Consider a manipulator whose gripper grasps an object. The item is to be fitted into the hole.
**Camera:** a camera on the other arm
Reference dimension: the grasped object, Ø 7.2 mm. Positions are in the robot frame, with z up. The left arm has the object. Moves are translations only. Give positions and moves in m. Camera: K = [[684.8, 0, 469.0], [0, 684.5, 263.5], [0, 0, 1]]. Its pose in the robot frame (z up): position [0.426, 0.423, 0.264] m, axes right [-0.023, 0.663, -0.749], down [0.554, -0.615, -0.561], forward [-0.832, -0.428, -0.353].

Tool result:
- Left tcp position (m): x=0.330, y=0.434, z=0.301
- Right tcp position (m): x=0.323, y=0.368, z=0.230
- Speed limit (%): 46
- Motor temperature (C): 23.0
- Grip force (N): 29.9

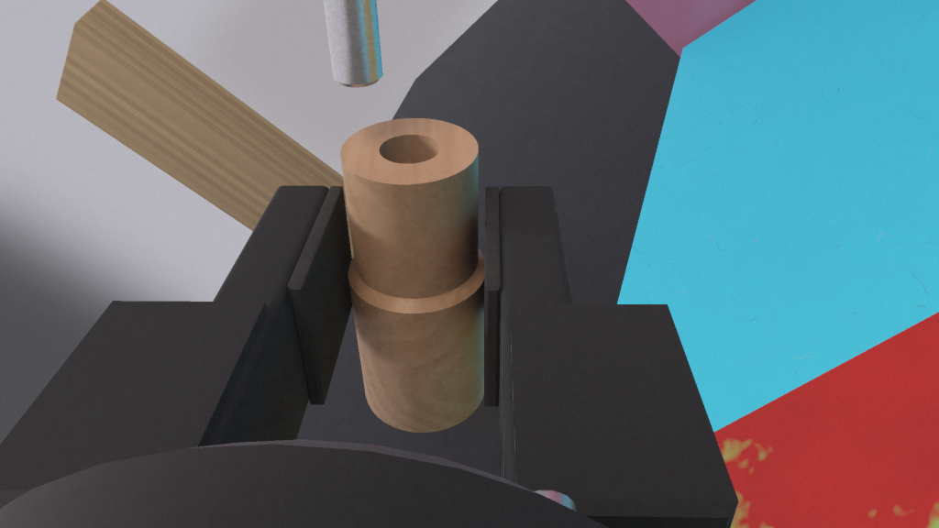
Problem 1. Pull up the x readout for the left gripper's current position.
0.330 m
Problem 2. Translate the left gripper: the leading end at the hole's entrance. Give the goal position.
x=0.329, y=0.430, z=0.288
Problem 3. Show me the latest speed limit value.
46%
